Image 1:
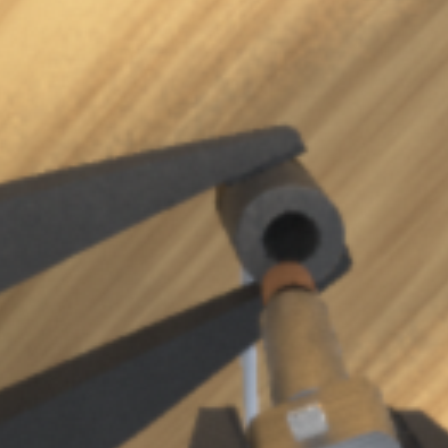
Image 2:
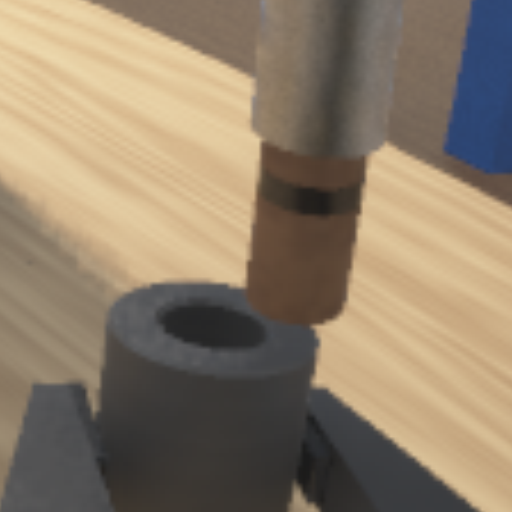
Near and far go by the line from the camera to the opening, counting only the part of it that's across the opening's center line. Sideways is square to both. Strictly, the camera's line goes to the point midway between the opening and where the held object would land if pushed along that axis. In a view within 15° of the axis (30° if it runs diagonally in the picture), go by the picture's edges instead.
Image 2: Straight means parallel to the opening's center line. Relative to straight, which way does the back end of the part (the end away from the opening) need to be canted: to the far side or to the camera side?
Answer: Far side
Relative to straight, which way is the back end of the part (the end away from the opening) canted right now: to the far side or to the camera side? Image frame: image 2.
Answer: Camera side
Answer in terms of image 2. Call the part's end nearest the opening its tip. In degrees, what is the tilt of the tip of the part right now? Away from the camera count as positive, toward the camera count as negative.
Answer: +6°
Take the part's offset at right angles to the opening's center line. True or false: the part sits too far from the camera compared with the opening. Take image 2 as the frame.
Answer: False
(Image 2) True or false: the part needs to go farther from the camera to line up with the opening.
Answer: True
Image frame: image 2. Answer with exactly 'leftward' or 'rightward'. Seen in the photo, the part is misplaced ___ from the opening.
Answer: rightward
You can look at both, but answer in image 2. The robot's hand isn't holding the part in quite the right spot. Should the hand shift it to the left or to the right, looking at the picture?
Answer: It should shift it to the left.
